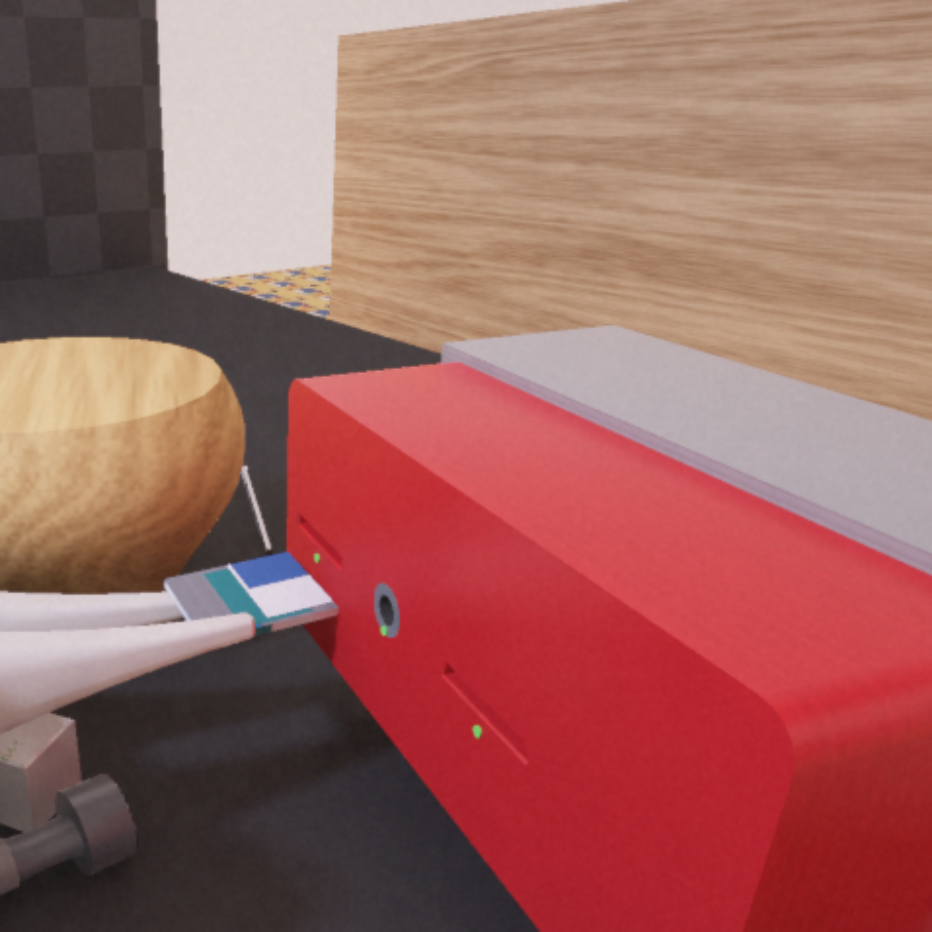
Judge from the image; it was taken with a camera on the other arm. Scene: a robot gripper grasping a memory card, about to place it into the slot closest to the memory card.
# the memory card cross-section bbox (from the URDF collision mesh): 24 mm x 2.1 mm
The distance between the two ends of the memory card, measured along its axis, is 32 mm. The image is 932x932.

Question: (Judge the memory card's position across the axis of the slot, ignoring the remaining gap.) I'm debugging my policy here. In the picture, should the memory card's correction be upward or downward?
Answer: Upward
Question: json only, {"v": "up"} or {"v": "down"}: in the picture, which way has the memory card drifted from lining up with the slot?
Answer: {"v": "down"}
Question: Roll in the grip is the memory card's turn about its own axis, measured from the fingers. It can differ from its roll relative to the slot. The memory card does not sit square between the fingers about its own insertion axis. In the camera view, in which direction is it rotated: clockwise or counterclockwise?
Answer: Clockwise
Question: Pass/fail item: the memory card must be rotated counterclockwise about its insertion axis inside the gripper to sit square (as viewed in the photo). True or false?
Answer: True
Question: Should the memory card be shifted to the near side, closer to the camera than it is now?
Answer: Yes
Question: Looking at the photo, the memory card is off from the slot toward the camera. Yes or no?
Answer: No
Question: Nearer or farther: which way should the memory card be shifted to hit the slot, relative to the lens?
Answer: Nearer
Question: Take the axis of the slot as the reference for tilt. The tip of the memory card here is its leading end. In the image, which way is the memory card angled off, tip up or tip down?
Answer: Tip up
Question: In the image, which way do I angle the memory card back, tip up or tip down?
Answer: Tip down
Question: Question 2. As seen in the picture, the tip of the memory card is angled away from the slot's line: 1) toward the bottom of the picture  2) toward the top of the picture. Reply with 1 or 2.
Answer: 2
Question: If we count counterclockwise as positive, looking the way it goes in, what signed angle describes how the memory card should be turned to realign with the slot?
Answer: 7°
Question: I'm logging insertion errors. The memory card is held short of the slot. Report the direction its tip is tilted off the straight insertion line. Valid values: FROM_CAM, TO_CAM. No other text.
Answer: FROM_CAM
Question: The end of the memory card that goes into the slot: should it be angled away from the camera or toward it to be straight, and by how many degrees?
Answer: Toward the camera, 6°
